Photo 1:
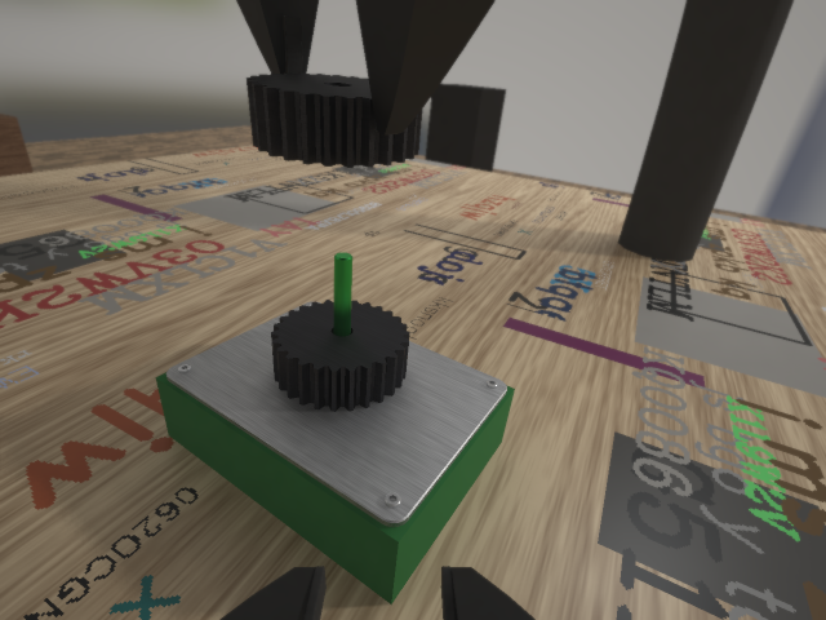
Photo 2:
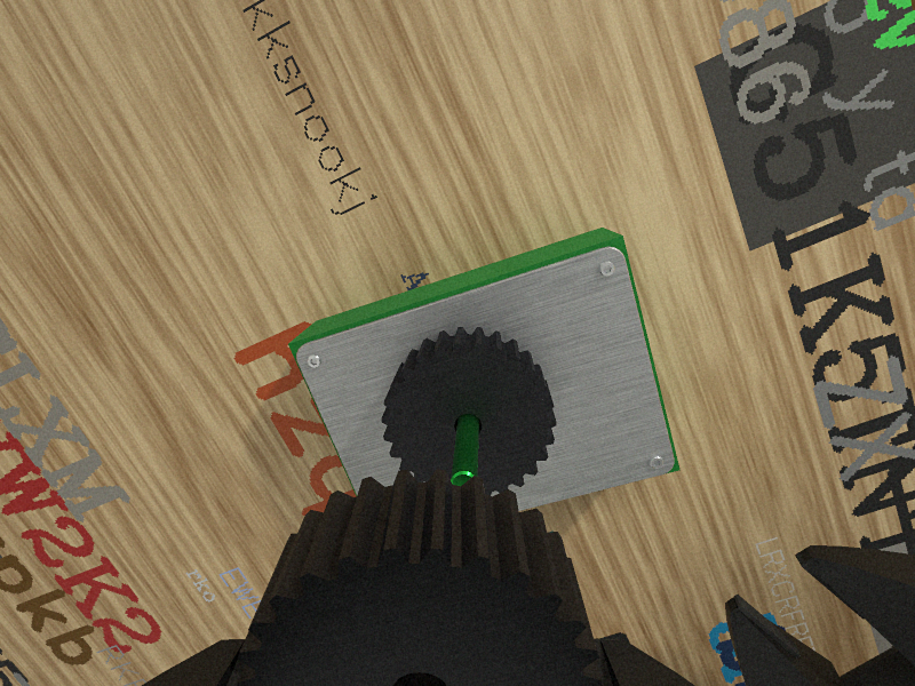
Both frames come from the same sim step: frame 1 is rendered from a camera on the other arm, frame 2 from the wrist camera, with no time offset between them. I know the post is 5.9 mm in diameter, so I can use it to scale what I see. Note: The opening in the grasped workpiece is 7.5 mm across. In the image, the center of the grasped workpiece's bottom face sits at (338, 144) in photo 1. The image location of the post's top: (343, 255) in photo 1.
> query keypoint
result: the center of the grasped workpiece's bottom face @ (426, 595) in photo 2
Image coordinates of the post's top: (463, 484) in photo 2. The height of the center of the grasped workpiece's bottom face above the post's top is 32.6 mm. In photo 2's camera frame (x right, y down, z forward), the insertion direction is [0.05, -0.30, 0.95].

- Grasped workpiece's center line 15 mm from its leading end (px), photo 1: (338, 87)
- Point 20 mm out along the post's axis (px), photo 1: (344, 192)
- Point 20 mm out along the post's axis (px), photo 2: (459, 545)
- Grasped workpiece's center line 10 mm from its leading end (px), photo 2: (422, 653)
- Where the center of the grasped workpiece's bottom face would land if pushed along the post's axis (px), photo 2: (443, 482)
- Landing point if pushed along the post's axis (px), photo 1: (337, 250)

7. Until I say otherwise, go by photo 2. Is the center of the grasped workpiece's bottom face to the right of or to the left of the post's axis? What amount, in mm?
Left, 4.5 mm

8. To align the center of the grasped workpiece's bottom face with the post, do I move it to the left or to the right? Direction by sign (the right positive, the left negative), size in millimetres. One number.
4.5

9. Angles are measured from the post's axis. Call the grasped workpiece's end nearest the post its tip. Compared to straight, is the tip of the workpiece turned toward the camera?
Yes

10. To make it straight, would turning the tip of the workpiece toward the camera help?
No

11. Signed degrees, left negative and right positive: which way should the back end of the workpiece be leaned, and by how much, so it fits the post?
-3°

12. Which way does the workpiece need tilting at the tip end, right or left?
Right

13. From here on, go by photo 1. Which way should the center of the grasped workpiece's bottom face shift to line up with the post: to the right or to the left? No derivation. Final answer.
Right

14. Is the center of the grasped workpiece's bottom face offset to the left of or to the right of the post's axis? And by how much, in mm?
Left, 2.0 mm
